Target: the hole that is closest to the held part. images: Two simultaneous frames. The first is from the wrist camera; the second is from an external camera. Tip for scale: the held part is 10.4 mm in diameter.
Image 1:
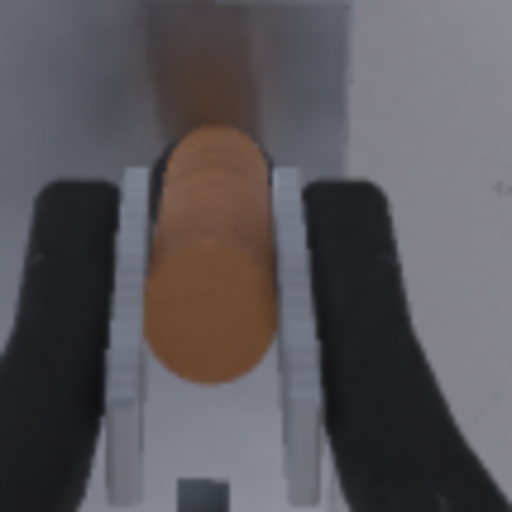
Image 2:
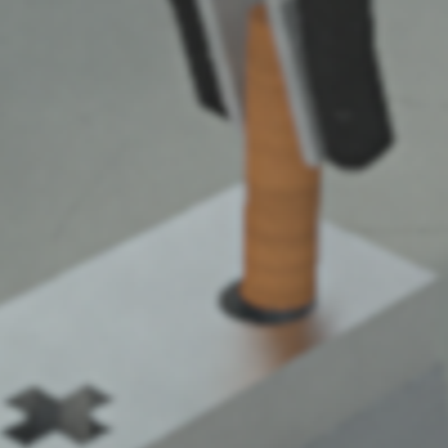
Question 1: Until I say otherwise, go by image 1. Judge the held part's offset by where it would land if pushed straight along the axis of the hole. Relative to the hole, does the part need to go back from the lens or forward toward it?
Back from the lens, 2.0 mm.

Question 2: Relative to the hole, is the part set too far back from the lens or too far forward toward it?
Too far forward toward the lens, 2.0 mm.

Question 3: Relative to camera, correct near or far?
Far

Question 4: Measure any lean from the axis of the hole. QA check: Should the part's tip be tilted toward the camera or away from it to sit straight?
The tip should be tilted 5° toward the camera.

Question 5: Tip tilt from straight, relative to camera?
5° away from the camera.

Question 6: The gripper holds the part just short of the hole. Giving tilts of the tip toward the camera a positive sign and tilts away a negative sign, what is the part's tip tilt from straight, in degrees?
-5°
